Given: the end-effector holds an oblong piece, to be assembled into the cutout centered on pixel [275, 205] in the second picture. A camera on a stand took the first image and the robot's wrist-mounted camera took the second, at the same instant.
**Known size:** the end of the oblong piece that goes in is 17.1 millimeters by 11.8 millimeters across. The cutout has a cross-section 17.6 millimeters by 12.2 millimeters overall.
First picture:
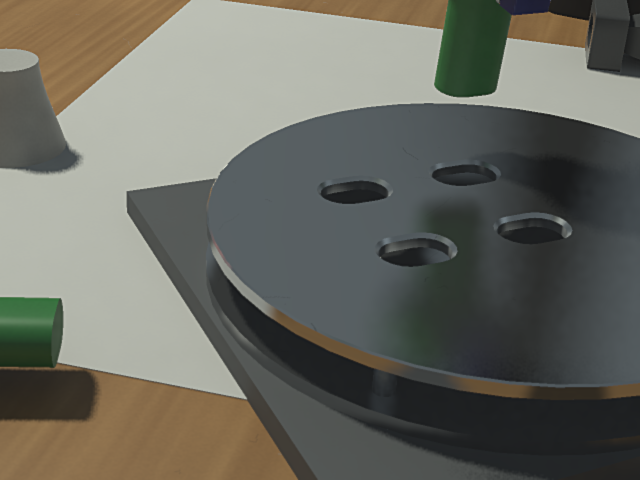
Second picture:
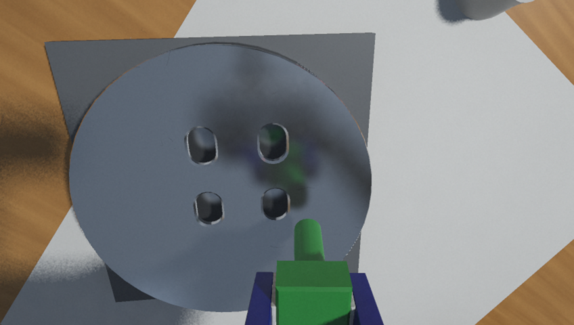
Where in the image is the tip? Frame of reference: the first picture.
(465, 86)

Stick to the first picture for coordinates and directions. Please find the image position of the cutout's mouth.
(464, 172)

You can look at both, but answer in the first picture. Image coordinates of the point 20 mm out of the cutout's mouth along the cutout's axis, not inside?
(474, 100)

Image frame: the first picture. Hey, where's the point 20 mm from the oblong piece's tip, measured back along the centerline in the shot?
(478, 15)

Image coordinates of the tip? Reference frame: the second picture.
(307, 235)

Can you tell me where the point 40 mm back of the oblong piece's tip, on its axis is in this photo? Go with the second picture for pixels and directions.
(312, 303)

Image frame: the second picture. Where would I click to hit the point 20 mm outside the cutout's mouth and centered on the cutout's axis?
(278, 228)

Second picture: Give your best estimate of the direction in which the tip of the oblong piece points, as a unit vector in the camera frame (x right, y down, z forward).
[0.02, -0.39, 0.92]

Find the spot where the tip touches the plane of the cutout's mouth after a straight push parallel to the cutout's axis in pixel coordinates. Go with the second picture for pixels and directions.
(302, 213)

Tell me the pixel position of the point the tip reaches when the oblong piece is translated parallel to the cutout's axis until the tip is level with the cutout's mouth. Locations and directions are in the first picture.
(457, 149)

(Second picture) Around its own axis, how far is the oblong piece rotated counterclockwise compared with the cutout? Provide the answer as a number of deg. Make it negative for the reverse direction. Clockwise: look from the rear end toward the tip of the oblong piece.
-1

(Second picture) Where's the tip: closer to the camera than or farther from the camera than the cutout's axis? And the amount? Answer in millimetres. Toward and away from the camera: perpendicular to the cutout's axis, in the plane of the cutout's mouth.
Farther, 7.1 mm

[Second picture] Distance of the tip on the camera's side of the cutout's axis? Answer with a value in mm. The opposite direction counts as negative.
-7.1

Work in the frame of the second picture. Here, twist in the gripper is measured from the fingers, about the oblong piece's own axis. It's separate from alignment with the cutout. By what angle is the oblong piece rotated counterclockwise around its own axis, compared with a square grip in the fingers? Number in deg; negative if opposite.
0

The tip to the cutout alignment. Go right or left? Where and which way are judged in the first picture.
Right

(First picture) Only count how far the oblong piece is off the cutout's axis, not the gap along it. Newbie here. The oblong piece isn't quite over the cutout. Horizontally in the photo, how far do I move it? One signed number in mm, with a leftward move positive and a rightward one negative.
-2.7 mm

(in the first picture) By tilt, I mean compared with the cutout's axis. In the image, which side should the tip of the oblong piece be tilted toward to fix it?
Right
